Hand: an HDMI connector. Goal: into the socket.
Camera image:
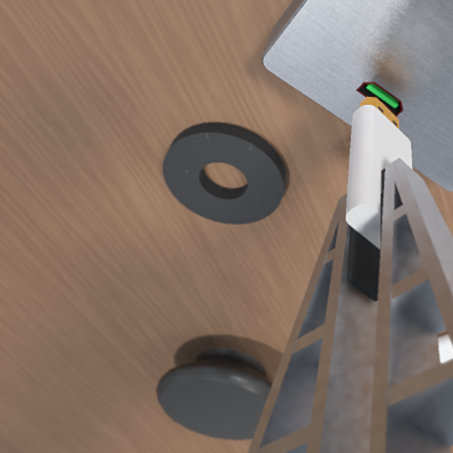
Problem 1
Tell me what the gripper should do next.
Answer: Tilt the HDMI connector's rear end 3° to the left and 3° further from the camera, pivoting on its leading end. Roll it 10° anticlockwise, as seen from its rear end. Move the HDMI connector 0.5 mm further from the camera. Then slide it straight in.
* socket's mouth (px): (382, 98)
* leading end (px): (382, 112)
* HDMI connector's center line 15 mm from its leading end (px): (381, 142)
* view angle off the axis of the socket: 34°
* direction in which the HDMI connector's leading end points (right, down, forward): [0.04, -0.64, 0.76]
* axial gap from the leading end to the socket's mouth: 8.3 mm
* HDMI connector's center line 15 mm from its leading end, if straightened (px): (378, 144)
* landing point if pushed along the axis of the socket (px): (383, 96)
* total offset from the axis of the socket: 0.7 mm
